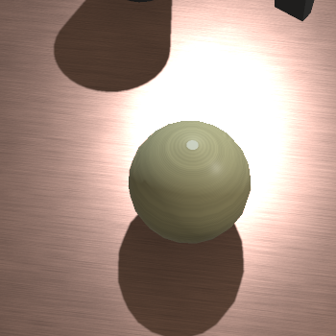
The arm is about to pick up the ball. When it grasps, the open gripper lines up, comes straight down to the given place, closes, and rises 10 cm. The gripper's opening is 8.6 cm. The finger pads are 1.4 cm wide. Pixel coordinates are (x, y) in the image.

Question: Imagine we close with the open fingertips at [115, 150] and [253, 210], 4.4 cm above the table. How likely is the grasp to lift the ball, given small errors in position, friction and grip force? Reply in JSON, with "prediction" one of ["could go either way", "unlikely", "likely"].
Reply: {"prediction": "could go either way"}
